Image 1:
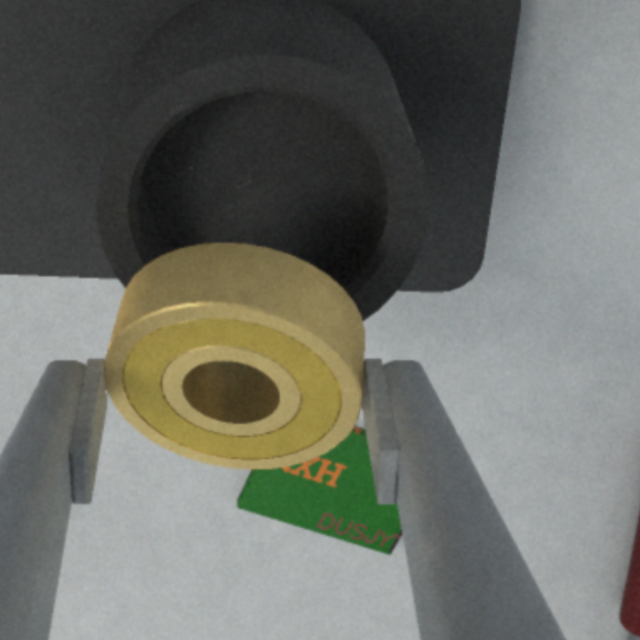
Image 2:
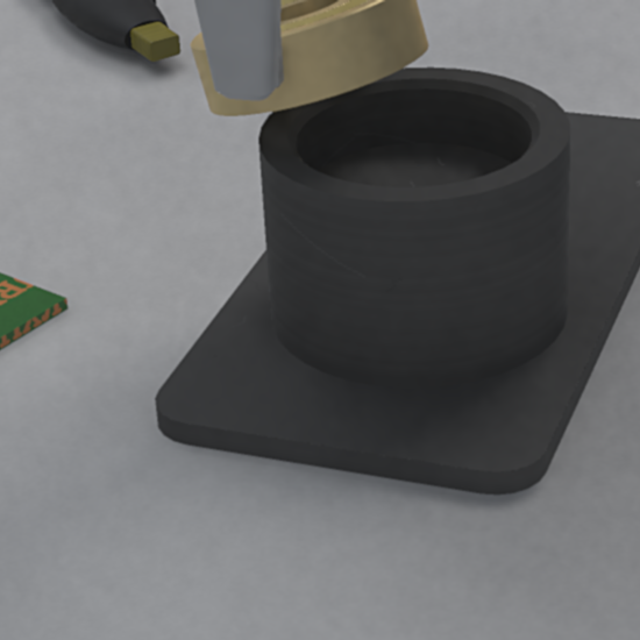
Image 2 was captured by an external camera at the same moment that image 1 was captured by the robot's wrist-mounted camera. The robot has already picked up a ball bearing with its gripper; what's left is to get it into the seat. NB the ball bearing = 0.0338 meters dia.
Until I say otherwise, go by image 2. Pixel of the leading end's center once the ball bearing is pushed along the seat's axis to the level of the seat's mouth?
(320, 114)

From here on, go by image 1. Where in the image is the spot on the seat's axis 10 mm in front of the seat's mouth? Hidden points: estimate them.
(264, 248)

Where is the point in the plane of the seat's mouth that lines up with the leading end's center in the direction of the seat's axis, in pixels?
(240, 306)

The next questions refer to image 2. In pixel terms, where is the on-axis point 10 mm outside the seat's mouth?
(411, 67)

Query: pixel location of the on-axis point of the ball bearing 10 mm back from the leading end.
(299, 12)

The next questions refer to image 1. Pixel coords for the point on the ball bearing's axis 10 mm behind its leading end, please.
(231, 390)

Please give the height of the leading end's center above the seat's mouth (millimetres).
6.1

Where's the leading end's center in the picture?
(241, 331)

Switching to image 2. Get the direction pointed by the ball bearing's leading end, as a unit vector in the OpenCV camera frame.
[0.29, 0.91, 0.29]

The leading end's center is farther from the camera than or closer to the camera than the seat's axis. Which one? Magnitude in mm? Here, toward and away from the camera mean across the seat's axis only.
7.2 mm farther

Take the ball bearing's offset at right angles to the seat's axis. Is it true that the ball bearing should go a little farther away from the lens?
No

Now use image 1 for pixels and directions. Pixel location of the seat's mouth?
(262, 212)

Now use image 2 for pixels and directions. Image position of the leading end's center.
(318, 76)

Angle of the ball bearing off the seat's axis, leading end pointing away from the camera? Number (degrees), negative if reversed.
-12

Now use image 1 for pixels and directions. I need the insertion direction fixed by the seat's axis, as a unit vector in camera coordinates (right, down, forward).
[0.00, -0.38, 0.93]

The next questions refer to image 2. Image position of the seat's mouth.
(413, 130)

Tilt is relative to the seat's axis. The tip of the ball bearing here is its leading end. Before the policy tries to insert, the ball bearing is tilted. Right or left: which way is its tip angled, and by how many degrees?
Right, 13 degrees

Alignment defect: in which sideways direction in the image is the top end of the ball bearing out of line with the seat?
Left

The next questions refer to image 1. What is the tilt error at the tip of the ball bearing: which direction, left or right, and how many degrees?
Right, 8°

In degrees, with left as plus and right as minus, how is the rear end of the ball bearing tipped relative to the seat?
+8°

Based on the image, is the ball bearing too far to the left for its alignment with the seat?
Yes
